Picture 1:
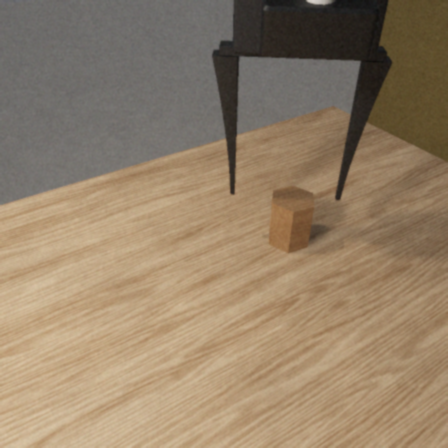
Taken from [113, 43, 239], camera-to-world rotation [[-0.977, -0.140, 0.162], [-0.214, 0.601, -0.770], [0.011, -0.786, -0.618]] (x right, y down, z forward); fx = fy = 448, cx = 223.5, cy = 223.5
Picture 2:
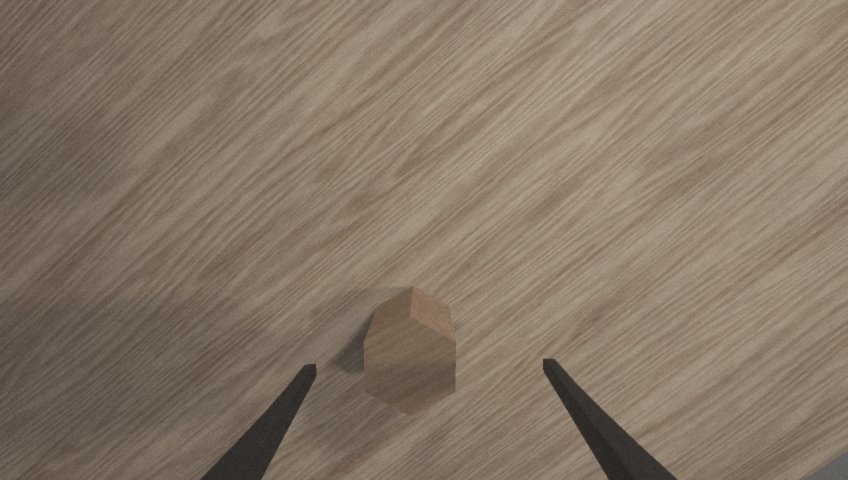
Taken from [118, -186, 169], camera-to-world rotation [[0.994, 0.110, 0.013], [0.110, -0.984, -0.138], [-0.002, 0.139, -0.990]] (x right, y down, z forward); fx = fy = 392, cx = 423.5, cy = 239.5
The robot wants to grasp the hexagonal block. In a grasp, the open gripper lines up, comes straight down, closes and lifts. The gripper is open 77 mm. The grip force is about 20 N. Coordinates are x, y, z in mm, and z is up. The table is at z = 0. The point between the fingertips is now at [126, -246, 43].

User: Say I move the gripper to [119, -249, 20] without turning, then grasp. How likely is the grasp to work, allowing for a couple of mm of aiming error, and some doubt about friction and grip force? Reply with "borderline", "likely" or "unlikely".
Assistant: likely

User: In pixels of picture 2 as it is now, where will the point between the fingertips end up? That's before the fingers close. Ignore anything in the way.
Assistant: [410, 346]
